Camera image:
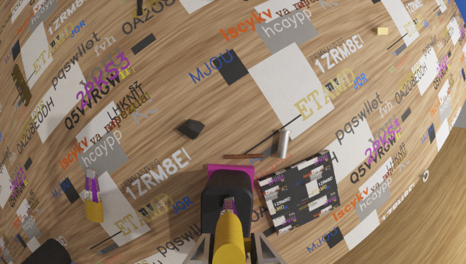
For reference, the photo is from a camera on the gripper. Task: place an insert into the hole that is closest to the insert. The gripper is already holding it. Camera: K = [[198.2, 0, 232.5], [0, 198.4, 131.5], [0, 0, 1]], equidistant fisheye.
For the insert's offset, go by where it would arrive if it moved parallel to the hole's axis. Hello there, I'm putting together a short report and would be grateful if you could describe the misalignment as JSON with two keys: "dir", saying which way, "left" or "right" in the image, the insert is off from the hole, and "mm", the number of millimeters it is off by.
{"dir": "right", "mm": 4.2}
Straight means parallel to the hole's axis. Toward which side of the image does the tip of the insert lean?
Left
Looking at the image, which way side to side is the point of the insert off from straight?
Left
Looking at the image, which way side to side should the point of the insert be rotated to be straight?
Right
